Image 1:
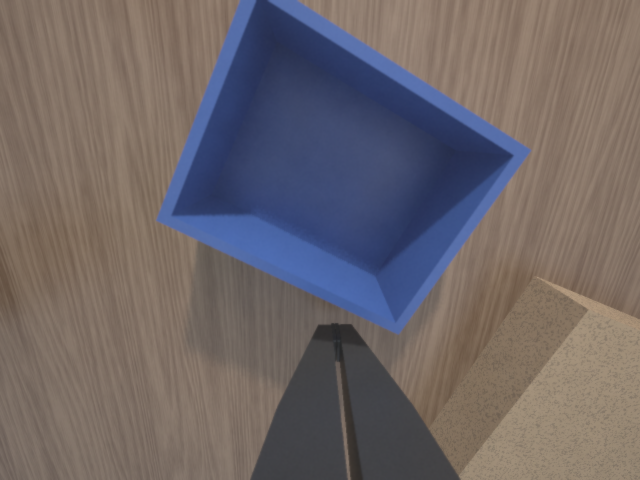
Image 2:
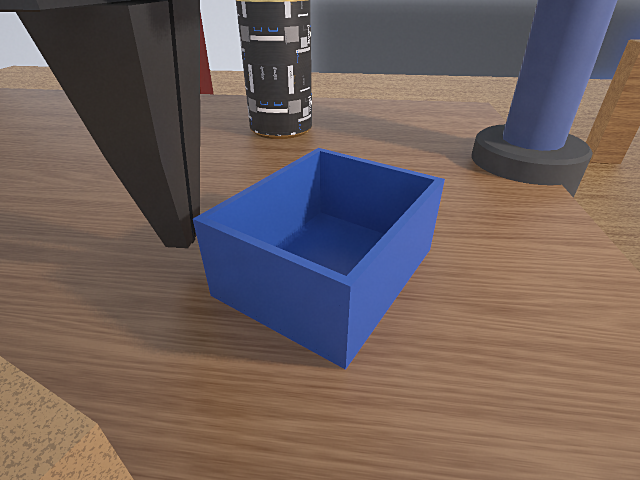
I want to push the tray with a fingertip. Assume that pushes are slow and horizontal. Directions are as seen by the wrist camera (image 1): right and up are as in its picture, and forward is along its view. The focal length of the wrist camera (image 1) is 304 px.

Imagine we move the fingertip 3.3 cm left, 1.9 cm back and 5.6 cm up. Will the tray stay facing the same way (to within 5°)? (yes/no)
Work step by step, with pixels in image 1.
The push goes from (334, 332) to (262, 220).
In image 1, it goes mostly up.
The center of mass is at (333, 176).
The push's line passes left of the center of mass.
Pushing up, left of the center of mass, turns it clockwise.
Answer: no
